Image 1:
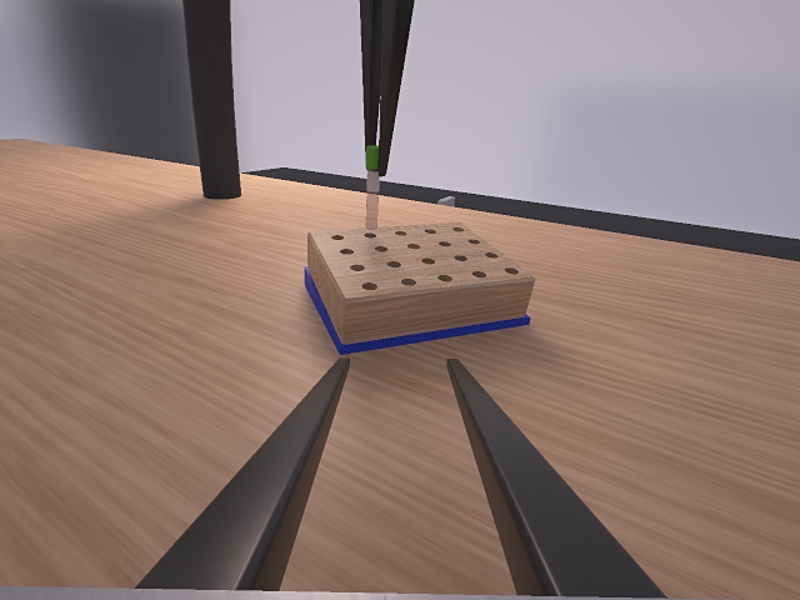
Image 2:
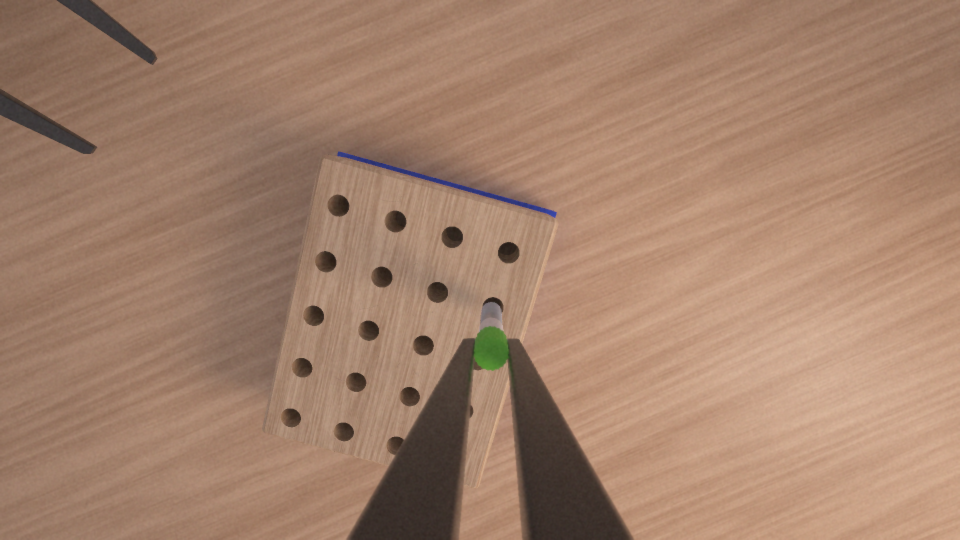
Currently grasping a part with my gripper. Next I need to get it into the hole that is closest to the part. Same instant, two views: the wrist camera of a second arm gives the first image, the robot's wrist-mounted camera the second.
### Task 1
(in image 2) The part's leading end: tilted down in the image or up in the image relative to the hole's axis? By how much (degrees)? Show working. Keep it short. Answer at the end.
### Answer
Leading end at (491, 311)
50 mm back along its center line: (491, 346)
If it were straight, that would be at (491, 350)
The difference has a component of 3.6 px up in the image
At about 2.96 px/mm, that's 3.6 / 2.96 = 1.2 mm
Its rear end leans asin(1.2 / 50) = 1° that way, so its leading end points down in the image
Final answer: Down, 1 degree

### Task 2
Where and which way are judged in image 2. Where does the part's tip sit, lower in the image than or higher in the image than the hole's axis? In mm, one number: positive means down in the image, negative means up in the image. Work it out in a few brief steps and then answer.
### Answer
Leading end at (491, 311), hole at (492, 307)
Gap along the axis ≈ 6.2 mm
Pushed straight in, it lands at (491, 308)
Its miss has a component of 0.5 px down in the image
Scale that way ≈ 2.24 px/mm
Offset = 0.5 / 2.24 = 0.2 mm
Final answer: +0.2
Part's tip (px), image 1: (371, 227)
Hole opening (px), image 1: (370, 235)
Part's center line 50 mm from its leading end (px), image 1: (374, 158)
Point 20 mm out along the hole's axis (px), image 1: (371, 209)
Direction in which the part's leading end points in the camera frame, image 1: [-0.06, 0.85, 0.52]
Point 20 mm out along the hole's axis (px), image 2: (493, 319)
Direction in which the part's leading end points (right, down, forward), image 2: [0.02, -0.15, 0.99]
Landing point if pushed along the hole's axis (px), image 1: (370, 235)
